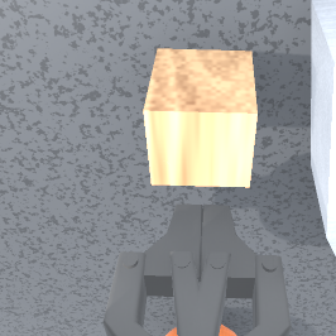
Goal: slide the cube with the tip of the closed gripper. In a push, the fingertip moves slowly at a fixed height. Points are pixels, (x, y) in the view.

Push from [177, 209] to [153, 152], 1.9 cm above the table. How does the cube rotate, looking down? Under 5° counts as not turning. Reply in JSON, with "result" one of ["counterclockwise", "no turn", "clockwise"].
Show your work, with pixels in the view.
In the view, it goes mostly up.
The center of mass is at [202, 116]. Projected to the push's height, it's at [201, 129].
The push's line passes left of the center of mass.
Pushing up, left of the center of mass, turns it clockwise.
Answer: {"result": "clockwise"}
